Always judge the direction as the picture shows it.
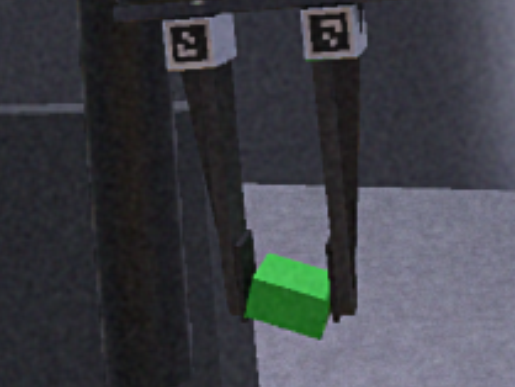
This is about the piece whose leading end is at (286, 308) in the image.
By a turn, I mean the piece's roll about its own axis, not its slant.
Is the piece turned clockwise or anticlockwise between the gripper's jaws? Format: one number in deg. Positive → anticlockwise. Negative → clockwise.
-18
